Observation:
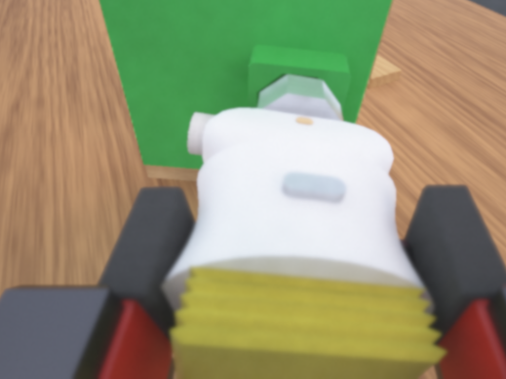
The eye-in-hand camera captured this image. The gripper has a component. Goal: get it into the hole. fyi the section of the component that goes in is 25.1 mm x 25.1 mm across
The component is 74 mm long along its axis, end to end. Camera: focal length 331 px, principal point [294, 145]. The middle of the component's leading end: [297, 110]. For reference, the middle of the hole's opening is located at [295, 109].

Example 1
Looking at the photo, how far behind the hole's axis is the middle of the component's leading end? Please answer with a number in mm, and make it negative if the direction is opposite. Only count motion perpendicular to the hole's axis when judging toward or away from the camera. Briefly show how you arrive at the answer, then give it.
Tip at [297, 110], hole at [295, 109]
Gap along the axis ≈ 12.6 mm
Pushed straight in, it lands at [297, 89]
Its miss has a component of 20.6 px toward the viewer
Scale that way ≈ 2.33 px/mm
Offset = 20.6 / 2.33 = 8.8 mm
=> -8.8
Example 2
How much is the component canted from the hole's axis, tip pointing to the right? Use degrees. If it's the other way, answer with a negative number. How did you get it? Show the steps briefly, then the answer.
Tip at [297, 110]
50 mm back along its center line: [298, 242]
If it were straight, that would be at [297, 250]
The difference has a component of 1.2 px to the right
At about 4.85 px/mm, that's 1.2 / 4.85 = 0.2 mm
Its back end leans asin(0.2 / 50) = 0° that way
=> 0
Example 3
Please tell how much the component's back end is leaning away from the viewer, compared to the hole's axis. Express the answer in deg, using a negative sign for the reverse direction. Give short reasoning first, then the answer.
If it were straight, the component would be seen about 36° from end-on
It's seen about 32° from end-on
Its back end leans 36 - 32 = 4° toward the viewer, so its tip points away from the viewer
=> -4
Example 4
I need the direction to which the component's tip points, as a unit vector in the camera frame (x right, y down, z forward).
[0.00, -0.62, 0.78]
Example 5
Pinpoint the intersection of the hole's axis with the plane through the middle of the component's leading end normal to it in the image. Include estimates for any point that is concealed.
[295, 131]
